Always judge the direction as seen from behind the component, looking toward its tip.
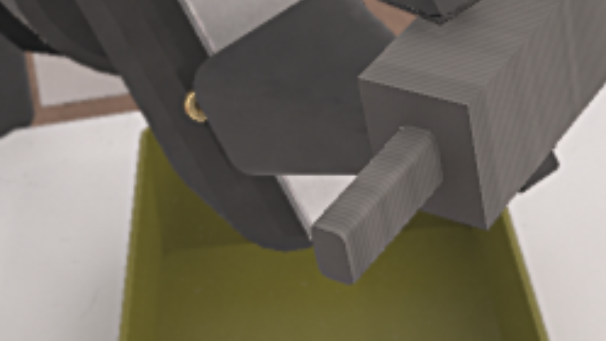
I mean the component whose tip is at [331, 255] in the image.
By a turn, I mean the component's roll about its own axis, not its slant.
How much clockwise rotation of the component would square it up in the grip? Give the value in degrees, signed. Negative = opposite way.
19.0
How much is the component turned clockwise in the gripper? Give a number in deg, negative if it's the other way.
-19.0
